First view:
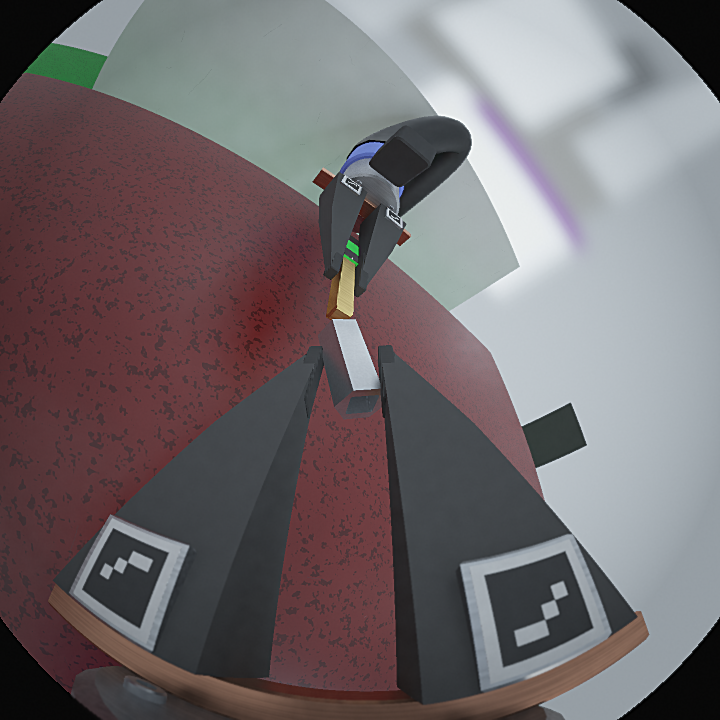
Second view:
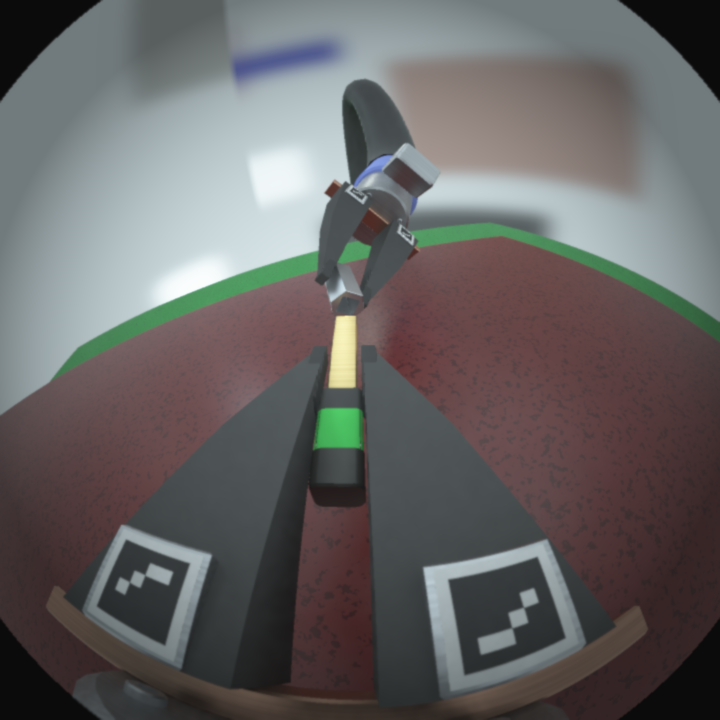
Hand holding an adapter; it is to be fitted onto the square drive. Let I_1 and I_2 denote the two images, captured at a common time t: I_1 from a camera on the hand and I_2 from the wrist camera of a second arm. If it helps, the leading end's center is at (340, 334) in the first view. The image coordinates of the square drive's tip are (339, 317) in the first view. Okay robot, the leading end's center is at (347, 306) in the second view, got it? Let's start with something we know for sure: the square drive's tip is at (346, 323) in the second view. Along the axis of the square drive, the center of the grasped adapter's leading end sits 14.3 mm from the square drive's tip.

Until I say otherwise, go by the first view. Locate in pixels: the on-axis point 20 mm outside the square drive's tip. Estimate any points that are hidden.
(336, 347)
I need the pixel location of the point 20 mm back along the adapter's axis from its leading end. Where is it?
(351, 370)
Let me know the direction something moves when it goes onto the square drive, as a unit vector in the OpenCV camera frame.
[0.01, -0.74, 0.68]
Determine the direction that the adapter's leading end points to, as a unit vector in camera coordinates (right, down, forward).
[-0.25, -0.72, 0.65]
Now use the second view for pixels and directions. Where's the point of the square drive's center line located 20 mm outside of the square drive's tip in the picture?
(347, 306)
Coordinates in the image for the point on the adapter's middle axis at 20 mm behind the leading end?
(341, 287)
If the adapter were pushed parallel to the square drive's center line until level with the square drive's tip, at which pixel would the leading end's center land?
(346, 319)
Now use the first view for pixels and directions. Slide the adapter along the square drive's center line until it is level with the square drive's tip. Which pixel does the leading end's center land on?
(342, 313)
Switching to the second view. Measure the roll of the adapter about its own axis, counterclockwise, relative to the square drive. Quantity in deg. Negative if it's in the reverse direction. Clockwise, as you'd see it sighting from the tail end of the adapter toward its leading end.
+25
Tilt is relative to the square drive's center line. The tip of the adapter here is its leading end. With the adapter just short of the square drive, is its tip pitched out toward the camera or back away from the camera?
Back away from the camera
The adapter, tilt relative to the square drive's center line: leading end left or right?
right
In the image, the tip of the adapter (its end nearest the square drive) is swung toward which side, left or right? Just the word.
right
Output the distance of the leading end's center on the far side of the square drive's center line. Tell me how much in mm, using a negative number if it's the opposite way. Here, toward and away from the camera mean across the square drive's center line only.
-2.6
